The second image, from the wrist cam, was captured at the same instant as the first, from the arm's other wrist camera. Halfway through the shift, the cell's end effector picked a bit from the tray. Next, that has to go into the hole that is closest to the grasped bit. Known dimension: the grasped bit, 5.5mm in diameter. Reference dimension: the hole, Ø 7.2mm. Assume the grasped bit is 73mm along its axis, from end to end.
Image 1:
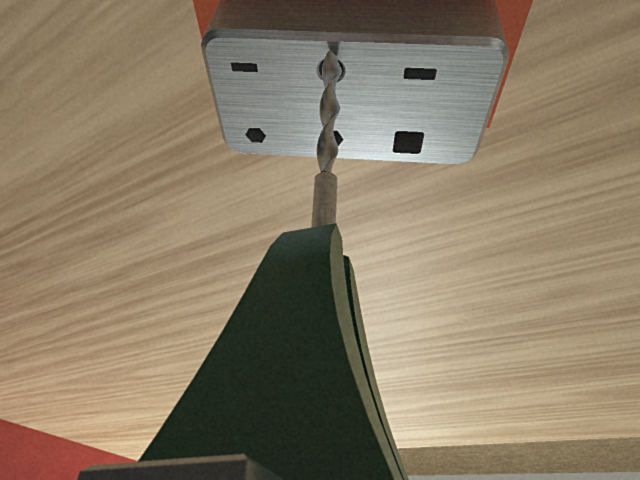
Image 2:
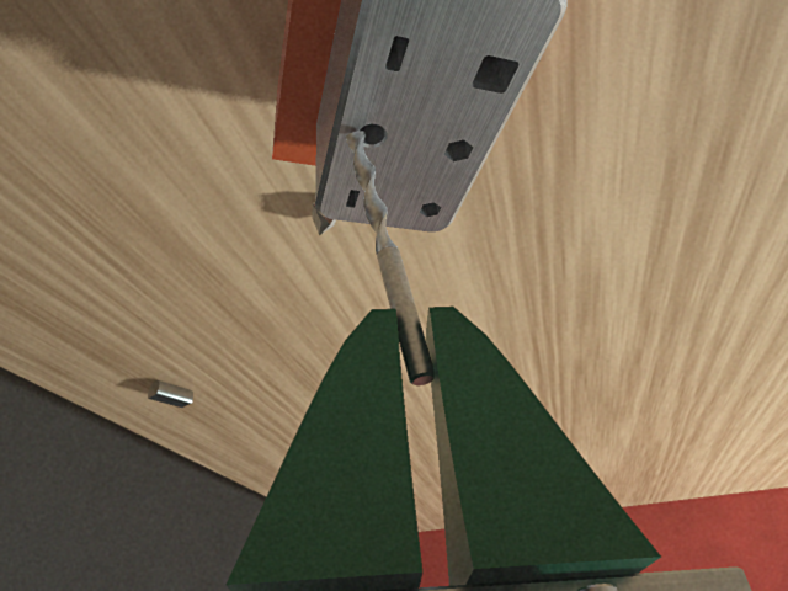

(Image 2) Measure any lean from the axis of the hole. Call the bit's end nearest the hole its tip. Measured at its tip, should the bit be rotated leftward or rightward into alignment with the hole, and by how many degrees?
Rightward, 9.2°
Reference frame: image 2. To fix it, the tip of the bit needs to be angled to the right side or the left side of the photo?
It needs to be angled to the right side.
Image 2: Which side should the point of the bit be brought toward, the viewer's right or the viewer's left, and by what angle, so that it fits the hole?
The viewer's right, 9.2°
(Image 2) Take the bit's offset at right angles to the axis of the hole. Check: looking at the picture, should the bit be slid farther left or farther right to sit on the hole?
Farther right
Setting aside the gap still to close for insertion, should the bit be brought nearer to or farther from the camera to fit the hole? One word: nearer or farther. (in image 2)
farther
